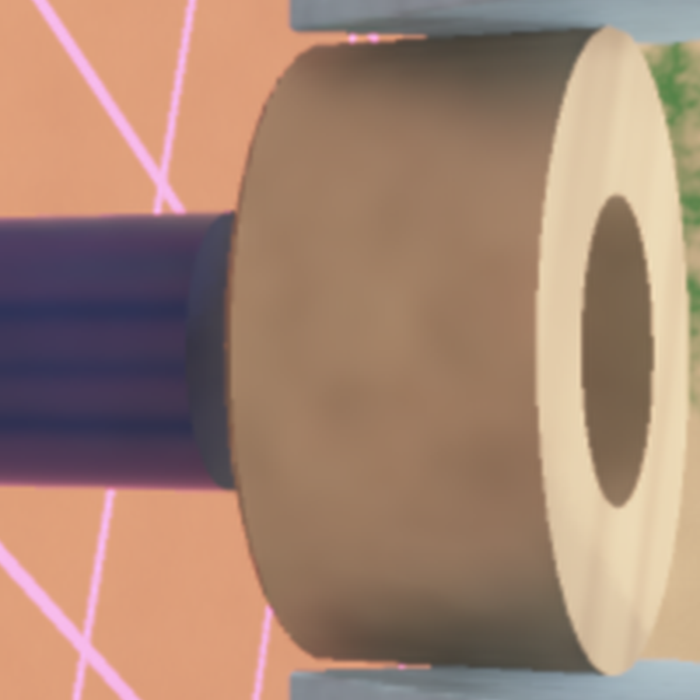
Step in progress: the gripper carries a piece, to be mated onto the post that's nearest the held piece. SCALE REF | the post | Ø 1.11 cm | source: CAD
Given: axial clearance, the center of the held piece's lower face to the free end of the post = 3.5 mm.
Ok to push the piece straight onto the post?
Yes. It's lined up and straight, so push it straight on.
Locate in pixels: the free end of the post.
(232, 351)
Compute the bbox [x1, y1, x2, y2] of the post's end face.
[185, 211, 276, 490]
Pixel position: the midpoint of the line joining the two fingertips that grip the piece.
(475, 351)
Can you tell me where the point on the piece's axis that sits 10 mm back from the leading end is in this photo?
(604, 351)
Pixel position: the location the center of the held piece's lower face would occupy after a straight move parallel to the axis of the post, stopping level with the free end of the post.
(231, 352)
